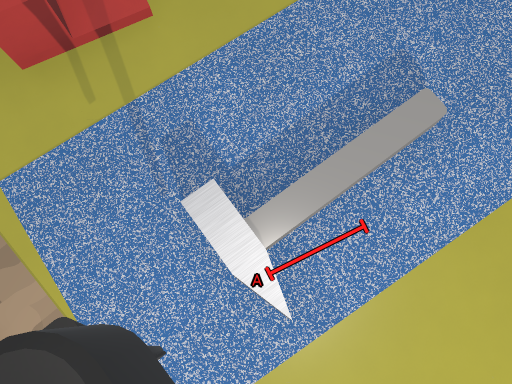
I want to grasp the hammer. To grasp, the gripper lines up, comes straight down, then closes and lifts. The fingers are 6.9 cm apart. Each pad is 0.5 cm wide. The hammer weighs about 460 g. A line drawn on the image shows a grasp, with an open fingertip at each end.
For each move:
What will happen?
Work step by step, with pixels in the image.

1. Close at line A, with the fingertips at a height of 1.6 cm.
Open fingertips: [269, 273] and [364, 226]
Way in: a finger hits the hammer at [271, 276].
Answer: A finger hits the hammer on the way in.
